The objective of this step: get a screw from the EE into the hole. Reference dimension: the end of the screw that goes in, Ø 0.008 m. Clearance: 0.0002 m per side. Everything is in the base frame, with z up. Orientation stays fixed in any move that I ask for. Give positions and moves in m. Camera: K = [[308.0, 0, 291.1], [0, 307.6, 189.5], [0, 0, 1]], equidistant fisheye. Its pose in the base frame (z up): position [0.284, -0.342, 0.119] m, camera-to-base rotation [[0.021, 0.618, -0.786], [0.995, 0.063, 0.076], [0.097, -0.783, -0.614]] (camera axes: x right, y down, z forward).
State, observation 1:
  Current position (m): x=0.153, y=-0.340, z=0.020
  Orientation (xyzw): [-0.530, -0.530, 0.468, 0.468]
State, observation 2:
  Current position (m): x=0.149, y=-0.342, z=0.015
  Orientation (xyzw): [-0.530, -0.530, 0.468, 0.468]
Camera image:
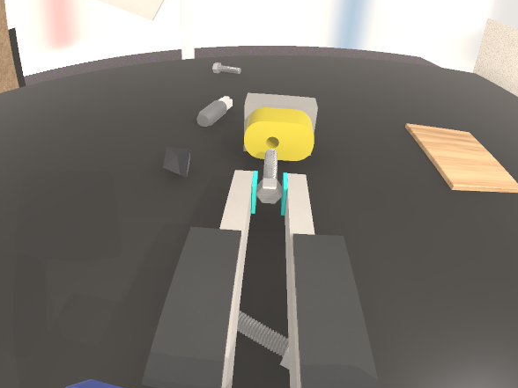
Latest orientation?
[-0.530, -0.530, 0.468, 0.468]
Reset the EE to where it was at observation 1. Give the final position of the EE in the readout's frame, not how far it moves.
x=0.153, y=-0.340, z=0.020
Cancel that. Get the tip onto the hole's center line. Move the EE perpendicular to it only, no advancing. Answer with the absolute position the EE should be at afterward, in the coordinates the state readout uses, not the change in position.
x=0.149, y=-0.342, z=0.018
